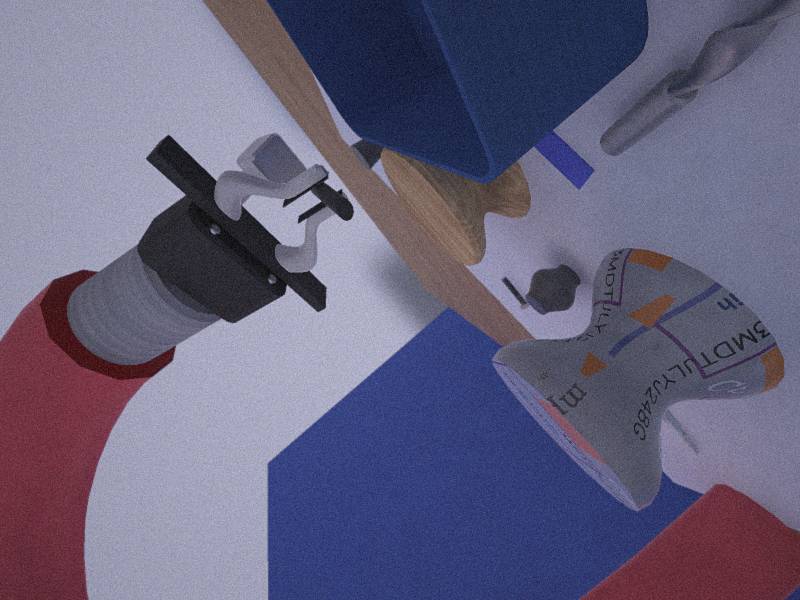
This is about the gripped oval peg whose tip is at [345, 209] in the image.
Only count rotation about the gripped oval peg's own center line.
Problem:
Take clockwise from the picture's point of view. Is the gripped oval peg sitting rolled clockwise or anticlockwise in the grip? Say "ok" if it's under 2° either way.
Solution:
clockwise
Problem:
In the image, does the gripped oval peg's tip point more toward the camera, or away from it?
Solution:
toward
